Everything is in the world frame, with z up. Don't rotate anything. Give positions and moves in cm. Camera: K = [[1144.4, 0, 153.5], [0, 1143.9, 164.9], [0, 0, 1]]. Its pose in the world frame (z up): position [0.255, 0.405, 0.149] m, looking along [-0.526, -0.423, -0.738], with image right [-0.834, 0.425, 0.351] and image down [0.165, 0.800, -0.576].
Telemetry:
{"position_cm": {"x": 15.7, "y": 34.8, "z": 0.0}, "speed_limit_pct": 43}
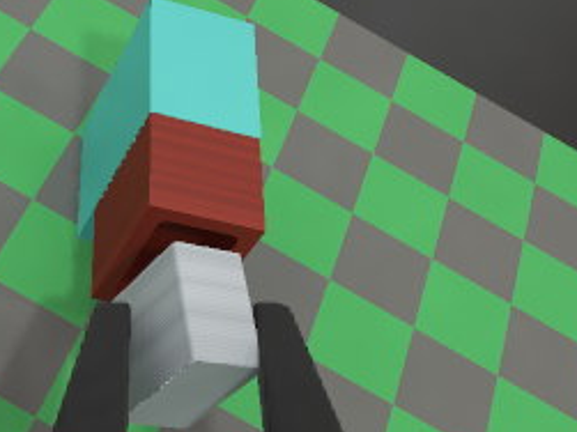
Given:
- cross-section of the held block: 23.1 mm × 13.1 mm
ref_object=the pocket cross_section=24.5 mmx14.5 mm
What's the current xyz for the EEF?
{"x": 15.7, "y": 34.8, "z": 0.0}

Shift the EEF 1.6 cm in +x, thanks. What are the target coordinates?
{"x": 17.3, "y": 34.8, "z": 0.0}

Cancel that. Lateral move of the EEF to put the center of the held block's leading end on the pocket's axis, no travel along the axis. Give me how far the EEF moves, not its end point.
{"x": -0.3, "y": 0.1, "z": -0.6}
